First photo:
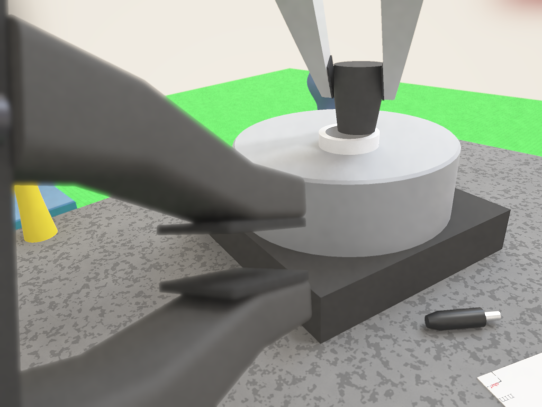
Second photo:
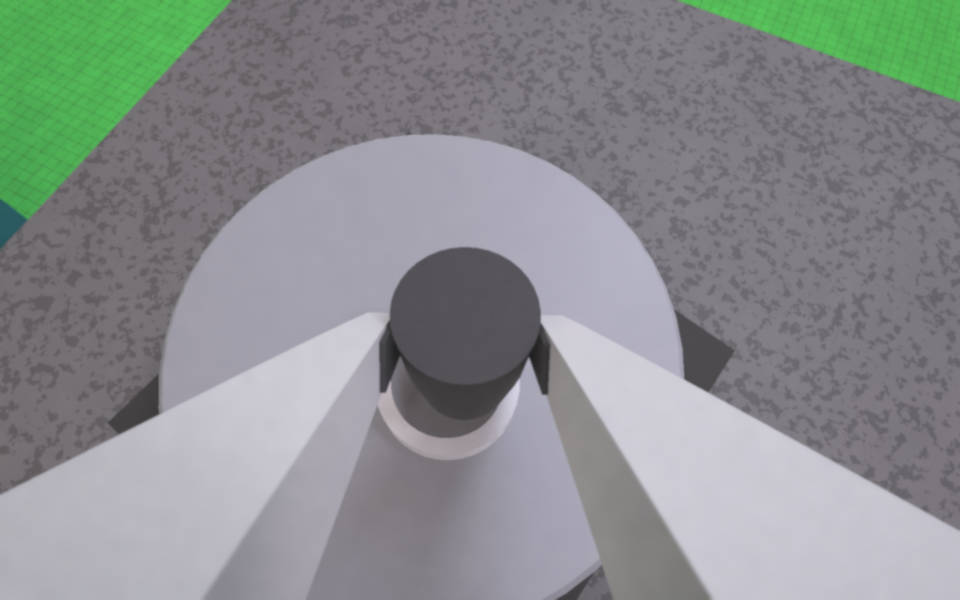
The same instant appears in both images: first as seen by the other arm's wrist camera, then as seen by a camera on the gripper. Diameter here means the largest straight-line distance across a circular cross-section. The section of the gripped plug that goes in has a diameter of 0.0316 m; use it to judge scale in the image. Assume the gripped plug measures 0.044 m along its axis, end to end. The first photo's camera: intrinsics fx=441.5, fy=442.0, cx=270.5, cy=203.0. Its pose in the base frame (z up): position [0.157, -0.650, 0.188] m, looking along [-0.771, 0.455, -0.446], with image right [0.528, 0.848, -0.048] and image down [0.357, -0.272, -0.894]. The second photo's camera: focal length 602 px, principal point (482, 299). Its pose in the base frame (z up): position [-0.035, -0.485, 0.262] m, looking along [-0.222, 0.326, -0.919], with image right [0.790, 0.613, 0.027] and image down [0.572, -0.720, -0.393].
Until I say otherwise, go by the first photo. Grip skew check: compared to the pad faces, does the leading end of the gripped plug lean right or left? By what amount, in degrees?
0.0°
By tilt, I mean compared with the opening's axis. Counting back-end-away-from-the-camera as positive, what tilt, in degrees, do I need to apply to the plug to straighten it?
-2.9 degrees
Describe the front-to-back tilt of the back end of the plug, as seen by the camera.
Leaning away from the camera
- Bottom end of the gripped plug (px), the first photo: (356, 130)
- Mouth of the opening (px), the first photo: (348, 131)
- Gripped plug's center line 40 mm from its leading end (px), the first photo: (359, 69)
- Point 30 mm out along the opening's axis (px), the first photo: (350, 87)
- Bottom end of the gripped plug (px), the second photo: (464, 376)
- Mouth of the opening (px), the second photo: (447, 381)
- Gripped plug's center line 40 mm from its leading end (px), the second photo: (465, 319)
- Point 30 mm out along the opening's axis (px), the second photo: (444, 347)
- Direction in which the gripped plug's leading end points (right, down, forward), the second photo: [-0.03, 0.44, 0.90]
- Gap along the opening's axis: 0.8 mm
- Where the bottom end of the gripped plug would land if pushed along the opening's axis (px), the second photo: (464, 377)
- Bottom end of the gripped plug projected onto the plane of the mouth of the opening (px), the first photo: (356, 131)
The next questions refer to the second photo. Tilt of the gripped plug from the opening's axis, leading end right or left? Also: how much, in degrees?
Left, 0.5°
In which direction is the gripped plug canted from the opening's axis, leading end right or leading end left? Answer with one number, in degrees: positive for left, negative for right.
0.5
